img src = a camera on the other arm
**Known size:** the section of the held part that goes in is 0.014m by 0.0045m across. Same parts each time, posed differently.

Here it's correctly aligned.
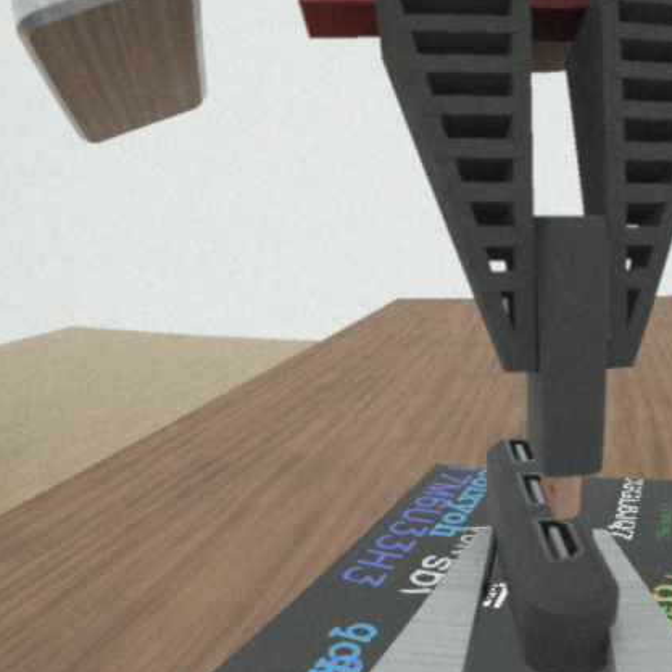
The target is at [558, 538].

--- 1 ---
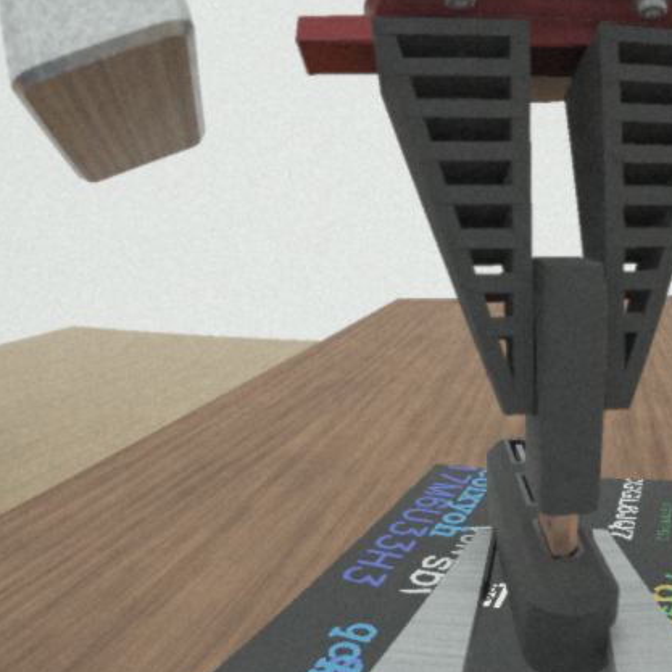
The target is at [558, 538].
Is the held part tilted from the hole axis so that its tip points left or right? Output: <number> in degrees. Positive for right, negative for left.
0
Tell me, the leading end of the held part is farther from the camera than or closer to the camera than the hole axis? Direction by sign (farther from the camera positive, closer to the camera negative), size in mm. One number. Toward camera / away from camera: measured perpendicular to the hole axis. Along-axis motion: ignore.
0.2
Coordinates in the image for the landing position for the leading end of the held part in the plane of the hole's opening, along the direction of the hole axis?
[557, 537]
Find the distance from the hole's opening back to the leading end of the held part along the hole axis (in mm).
0.2 mm

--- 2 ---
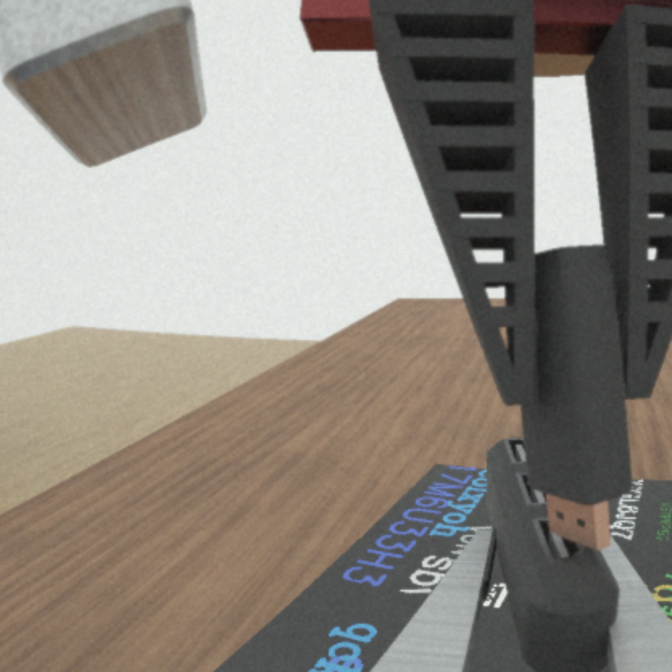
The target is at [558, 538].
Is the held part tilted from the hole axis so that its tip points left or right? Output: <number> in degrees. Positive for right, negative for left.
7
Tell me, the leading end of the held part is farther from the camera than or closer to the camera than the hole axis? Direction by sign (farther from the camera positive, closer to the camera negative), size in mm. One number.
-3.9
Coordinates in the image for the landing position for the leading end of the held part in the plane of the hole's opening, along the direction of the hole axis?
[582, 549]
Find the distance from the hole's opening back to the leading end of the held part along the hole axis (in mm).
2.2 mm

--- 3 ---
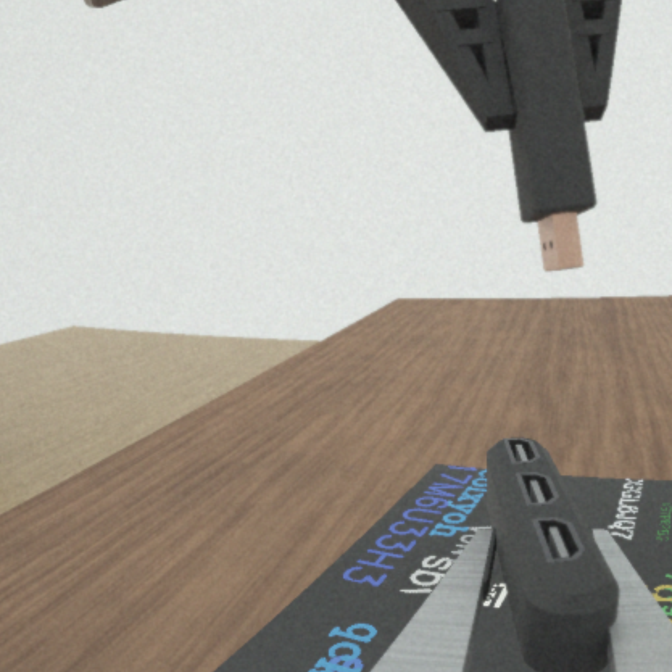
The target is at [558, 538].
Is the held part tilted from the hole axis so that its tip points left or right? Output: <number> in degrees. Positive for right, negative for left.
8
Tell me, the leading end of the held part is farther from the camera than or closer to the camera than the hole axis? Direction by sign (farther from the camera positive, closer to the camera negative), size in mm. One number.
2.5
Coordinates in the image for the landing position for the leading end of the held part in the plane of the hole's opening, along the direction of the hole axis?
[557, 531]
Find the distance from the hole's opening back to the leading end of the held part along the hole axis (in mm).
48.4 mm

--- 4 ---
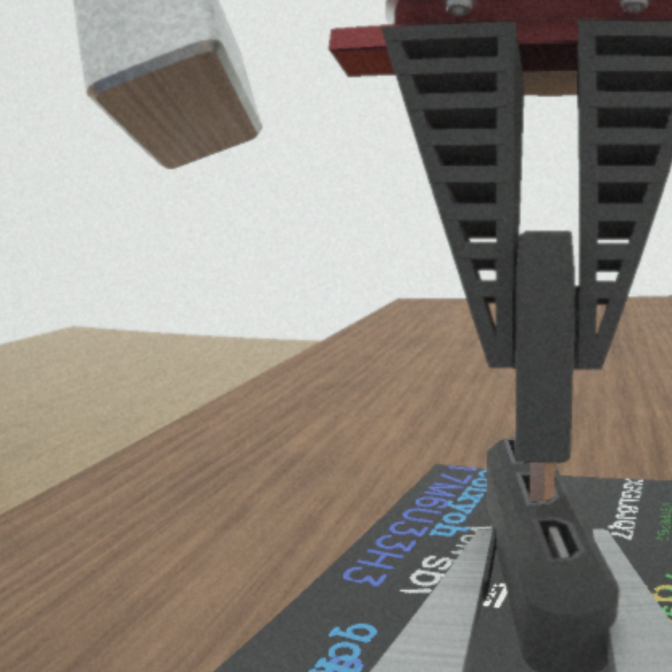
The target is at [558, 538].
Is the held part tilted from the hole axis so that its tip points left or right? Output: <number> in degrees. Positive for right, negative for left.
0
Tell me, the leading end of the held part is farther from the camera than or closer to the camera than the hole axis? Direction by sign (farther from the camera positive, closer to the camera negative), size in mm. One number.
13.6
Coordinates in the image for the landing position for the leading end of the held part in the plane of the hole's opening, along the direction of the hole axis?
[542, 505]
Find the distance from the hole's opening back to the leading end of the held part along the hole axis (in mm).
4.1 mm

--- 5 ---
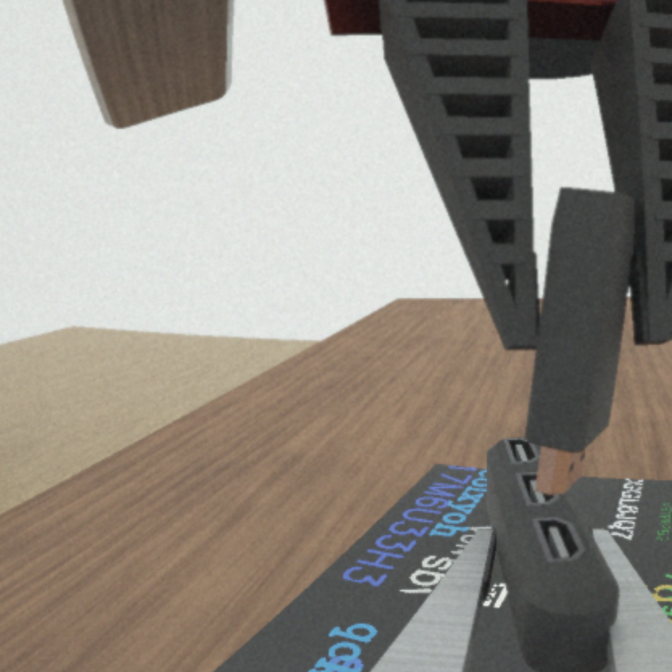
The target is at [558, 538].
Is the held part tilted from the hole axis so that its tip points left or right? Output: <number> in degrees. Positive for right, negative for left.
-6
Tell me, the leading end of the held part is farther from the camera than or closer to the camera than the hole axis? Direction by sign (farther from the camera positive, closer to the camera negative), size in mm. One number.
0.0
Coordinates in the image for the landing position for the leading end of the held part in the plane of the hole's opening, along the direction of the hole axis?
[559, 538]
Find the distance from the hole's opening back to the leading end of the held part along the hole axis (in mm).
11.5 mm

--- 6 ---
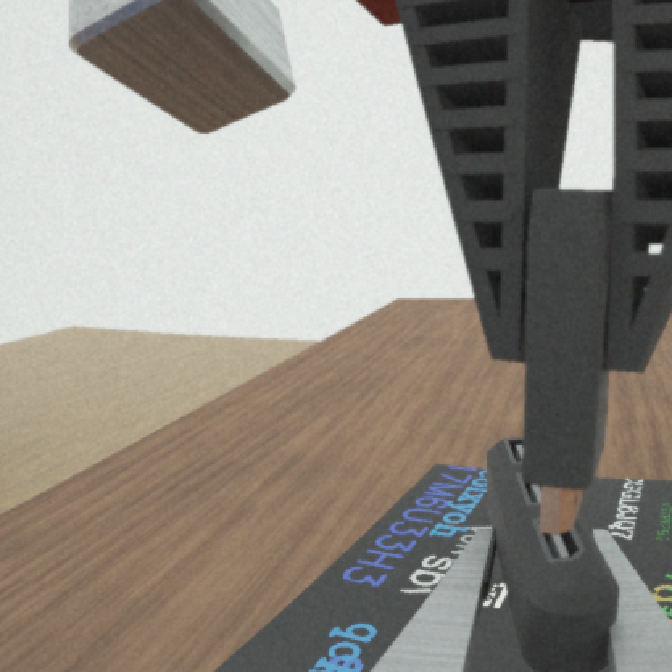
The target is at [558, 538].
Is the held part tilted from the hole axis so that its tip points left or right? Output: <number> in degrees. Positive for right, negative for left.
-1
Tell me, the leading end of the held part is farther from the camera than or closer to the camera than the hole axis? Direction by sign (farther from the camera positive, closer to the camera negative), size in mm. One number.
-12.5
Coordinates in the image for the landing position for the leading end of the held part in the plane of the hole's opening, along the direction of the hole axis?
[560, 574]
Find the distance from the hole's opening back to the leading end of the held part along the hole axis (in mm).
11.5 mm

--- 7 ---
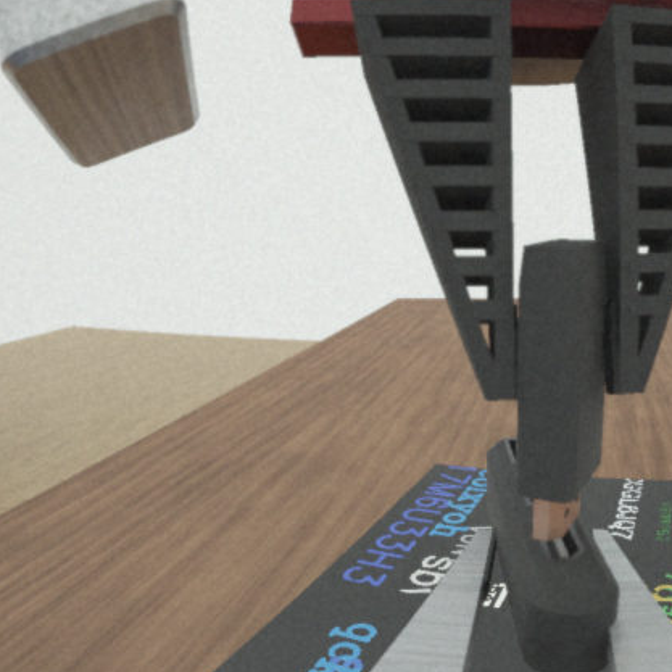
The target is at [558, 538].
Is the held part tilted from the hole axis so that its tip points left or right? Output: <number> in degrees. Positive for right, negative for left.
0
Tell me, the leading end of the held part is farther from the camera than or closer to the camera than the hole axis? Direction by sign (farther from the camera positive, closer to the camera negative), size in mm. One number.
-0.2
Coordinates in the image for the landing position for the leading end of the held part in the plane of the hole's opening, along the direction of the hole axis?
[558, 538]
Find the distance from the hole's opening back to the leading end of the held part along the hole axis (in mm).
3.1 mm
